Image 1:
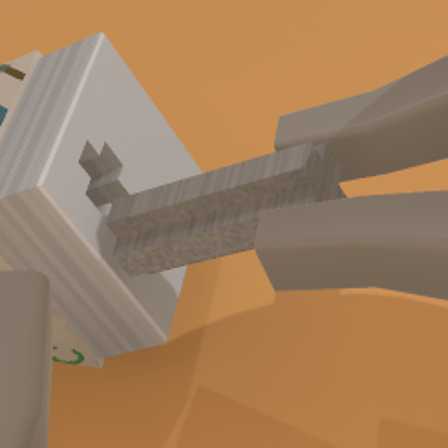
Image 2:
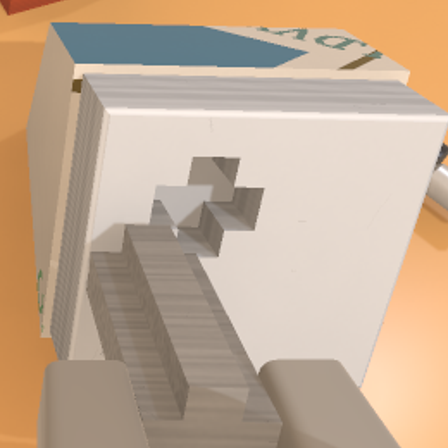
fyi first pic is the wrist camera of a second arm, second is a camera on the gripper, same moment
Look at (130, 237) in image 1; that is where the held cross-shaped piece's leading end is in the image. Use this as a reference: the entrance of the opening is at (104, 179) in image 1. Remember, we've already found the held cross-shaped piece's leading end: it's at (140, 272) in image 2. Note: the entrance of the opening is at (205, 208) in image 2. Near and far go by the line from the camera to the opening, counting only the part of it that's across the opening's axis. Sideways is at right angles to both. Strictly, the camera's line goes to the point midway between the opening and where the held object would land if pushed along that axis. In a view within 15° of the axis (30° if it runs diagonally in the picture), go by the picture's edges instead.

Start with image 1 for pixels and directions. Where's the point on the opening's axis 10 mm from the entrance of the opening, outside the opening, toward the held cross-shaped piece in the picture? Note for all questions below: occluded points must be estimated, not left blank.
(150, 163)

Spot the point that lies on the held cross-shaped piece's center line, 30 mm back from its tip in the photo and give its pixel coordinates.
(279, 197)

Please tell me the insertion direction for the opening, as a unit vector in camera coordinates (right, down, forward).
[-0.81, 0.23, 0.54]

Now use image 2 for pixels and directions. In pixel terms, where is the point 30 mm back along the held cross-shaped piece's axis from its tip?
(188, 397)

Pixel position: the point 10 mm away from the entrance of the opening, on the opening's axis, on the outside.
(228, 240)

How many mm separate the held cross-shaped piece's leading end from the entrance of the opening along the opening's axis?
2.5 mm

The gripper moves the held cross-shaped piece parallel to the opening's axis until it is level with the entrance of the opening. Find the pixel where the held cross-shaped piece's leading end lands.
(136, 263)

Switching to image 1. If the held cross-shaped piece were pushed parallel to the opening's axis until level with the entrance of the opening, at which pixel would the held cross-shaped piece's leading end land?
(119, 241)

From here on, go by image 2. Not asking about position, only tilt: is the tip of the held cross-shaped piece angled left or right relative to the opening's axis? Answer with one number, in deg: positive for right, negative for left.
2

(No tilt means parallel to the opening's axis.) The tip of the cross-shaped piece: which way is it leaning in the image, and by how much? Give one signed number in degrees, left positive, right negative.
-2°

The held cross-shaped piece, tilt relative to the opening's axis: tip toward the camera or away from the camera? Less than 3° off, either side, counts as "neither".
neither

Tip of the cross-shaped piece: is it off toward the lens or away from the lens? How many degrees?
Away from the lens, 2°

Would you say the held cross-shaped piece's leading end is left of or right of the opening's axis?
left

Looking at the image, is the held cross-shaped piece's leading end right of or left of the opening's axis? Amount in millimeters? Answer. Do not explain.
left, 11.2 mm

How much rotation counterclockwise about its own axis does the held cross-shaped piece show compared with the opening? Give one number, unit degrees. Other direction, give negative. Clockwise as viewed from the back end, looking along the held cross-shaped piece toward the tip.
1

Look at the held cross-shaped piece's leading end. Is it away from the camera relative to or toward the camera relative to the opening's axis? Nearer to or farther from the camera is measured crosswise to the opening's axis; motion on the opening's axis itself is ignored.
away

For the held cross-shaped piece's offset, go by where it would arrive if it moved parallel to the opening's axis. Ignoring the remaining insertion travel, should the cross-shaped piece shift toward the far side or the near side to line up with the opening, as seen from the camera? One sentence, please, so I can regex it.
It should shift toward the near side.
